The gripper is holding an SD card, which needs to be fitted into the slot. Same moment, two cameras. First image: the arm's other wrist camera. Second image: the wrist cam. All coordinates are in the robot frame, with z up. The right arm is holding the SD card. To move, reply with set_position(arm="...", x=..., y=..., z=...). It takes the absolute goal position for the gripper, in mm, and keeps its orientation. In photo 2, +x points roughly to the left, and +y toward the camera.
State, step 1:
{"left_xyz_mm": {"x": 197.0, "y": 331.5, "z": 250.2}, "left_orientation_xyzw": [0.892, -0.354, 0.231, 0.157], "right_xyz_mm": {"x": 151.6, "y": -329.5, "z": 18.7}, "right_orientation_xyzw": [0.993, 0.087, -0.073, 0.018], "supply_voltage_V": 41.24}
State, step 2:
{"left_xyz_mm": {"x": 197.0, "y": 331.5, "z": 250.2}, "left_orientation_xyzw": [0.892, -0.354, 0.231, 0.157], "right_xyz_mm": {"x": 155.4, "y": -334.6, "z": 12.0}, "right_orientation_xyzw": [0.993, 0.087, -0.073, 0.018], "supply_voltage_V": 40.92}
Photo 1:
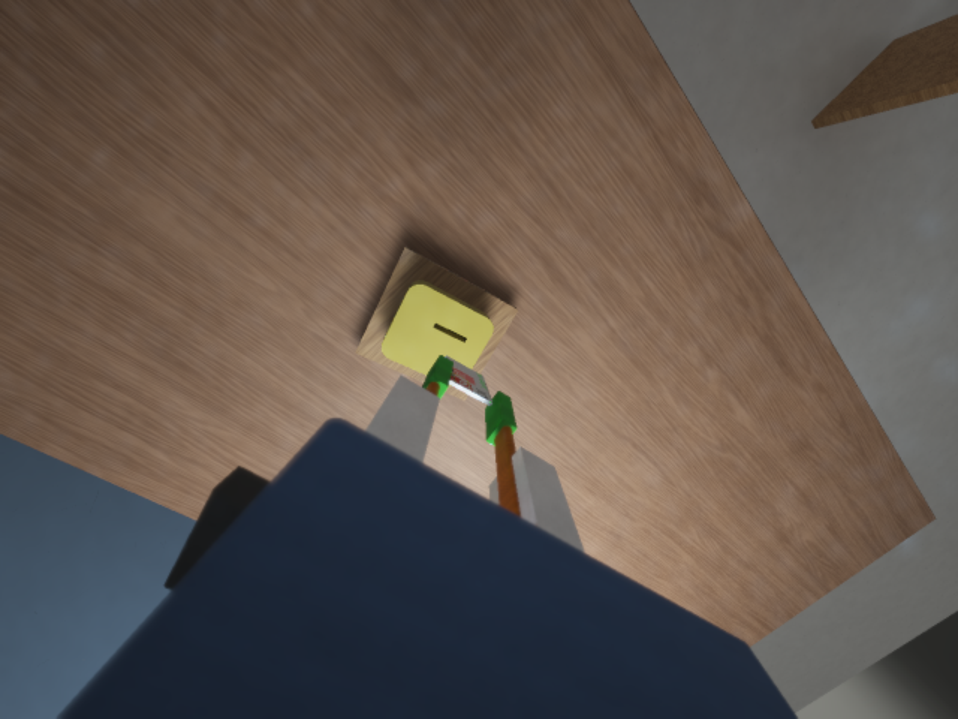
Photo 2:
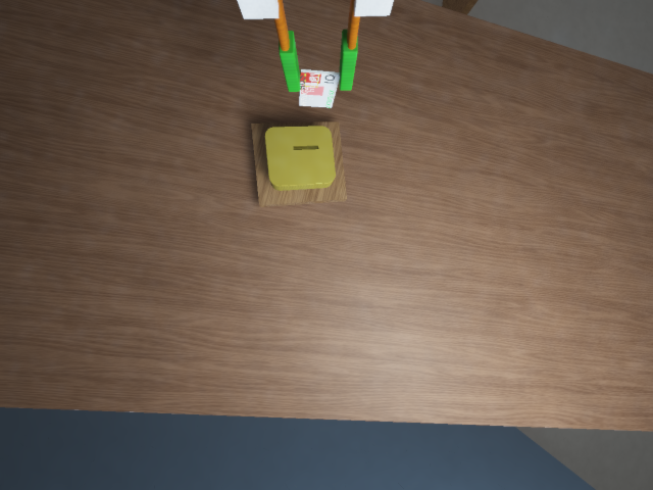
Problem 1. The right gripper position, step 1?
{"x": 151.6, "y": -329.5, "z": 18.7}
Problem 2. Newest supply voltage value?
40.92 V
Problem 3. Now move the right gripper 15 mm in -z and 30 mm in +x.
set_position(arm="right", x=185.4, y=-334.6, z=-3.0)
